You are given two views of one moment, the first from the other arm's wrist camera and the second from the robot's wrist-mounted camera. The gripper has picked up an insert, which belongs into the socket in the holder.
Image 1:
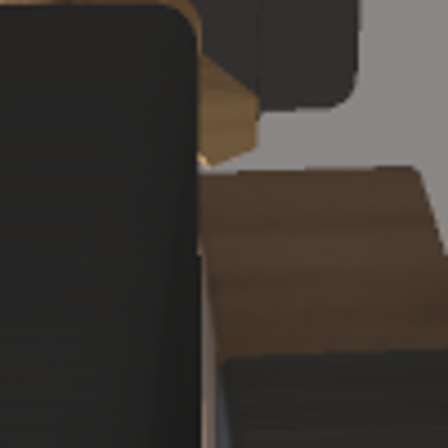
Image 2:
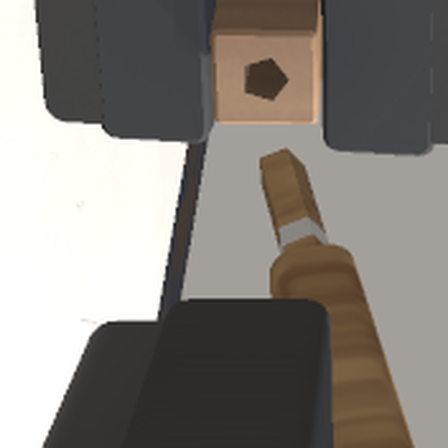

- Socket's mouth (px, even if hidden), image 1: (304, 269)
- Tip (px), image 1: (223, 126)
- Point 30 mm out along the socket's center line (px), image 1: (247, 10)
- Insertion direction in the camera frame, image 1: [0.07, 0.39, -0.92]
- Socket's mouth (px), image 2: (264, 79)
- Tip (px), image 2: (279, 167)
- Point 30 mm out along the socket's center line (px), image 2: (239, 258)
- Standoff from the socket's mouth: 15.6 mm
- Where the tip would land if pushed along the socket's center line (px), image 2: (289, 80)
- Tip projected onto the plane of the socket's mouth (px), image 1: (250, 273)

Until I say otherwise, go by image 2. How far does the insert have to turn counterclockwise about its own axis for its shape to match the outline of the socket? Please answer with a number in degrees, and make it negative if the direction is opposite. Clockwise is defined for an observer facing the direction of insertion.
-1

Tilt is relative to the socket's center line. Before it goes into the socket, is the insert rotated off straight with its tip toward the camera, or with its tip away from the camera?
It's rotated with its tip toward the camera.

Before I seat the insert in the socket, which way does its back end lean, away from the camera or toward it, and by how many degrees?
Away from the camera, by 5 degrees.

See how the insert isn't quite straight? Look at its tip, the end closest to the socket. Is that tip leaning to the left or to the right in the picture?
Left

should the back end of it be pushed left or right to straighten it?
left

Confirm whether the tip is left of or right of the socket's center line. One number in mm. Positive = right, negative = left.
+2.1

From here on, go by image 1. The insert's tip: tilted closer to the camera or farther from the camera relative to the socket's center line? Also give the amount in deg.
5° closer
